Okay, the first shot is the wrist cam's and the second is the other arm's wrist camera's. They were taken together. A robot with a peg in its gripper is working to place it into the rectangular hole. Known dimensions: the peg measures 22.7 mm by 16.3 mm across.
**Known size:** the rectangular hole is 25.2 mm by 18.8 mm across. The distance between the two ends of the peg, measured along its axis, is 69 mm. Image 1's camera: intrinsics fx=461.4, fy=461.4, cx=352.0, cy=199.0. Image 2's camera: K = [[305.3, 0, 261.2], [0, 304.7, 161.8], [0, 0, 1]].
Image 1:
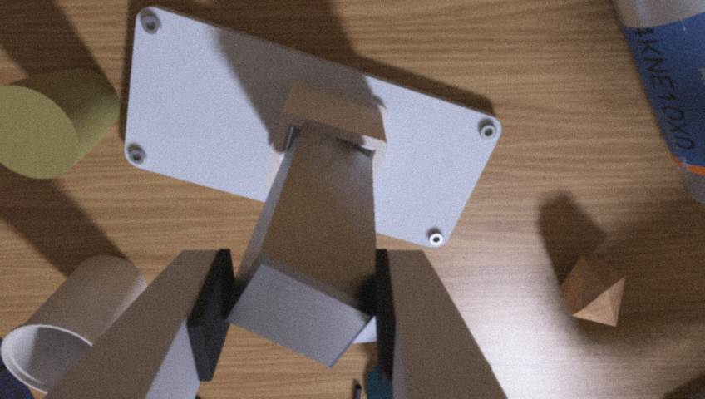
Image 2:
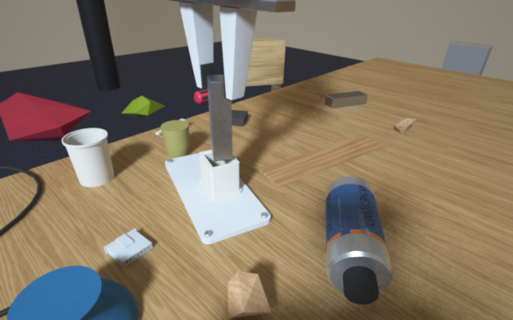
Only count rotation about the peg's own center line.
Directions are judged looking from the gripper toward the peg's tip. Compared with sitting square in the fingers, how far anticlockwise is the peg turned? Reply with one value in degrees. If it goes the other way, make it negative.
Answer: -31

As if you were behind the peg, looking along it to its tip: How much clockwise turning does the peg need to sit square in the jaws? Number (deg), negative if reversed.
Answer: -31

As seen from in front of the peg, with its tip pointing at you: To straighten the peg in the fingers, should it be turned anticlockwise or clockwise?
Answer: Clockwise

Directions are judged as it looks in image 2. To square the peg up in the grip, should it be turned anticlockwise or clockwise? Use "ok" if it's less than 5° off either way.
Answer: Anticlockwise
